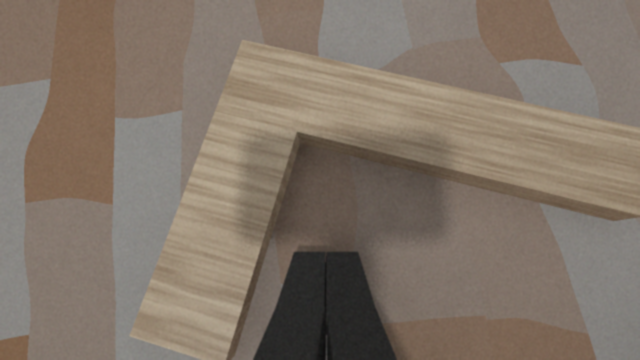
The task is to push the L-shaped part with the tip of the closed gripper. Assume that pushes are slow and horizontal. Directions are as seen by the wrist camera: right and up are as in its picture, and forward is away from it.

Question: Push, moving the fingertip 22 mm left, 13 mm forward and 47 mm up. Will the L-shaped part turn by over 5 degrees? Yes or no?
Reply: Yes

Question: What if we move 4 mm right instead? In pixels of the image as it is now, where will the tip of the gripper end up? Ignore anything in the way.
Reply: [337, 275]
